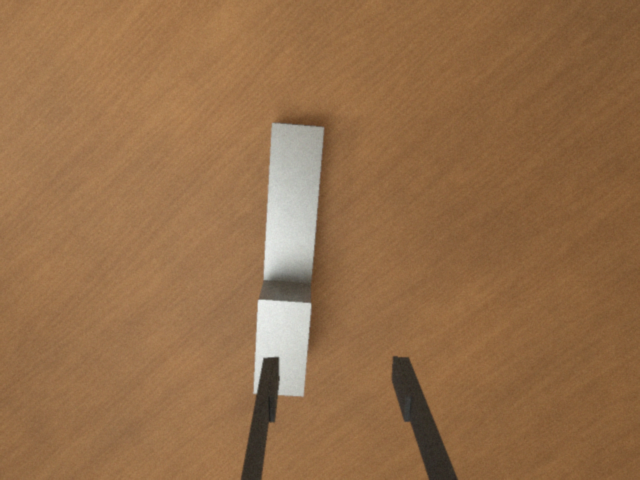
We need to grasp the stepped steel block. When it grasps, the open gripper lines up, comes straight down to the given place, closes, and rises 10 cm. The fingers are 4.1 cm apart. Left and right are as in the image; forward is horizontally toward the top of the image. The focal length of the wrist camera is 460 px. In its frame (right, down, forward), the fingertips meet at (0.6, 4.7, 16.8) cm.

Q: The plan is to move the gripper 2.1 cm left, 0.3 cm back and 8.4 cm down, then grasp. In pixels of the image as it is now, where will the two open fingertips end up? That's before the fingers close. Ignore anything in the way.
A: (249, 289) and (325, 289)

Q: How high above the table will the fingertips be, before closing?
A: 1.8 cm

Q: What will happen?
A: It's held firmly, and lifts cleanly.
